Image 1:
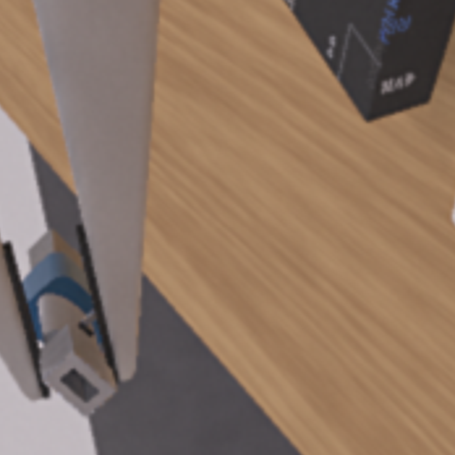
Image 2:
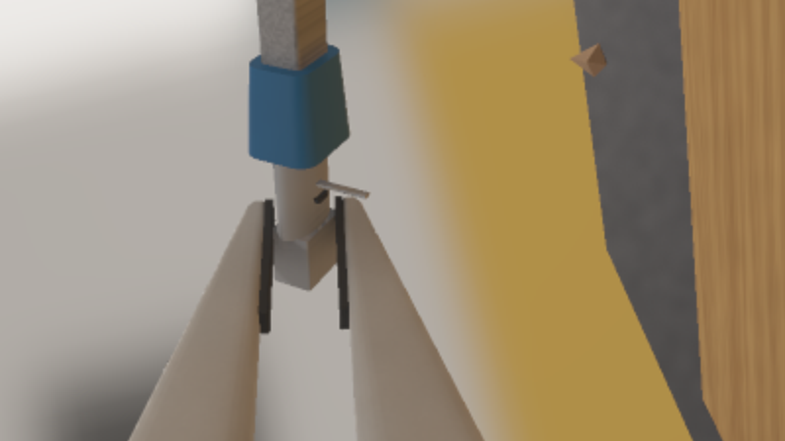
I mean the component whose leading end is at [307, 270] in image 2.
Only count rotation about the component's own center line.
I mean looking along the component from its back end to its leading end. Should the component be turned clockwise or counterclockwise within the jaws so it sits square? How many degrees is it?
31 deg counterclockwise
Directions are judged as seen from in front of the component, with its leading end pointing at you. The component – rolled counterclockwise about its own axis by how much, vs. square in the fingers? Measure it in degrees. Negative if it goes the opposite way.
31
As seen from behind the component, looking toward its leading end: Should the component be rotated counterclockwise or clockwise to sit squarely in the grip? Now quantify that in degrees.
31 deg counterclockwise
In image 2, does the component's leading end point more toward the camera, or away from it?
Away
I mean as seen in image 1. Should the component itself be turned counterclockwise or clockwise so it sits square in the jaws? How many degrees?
31 deg clockwise
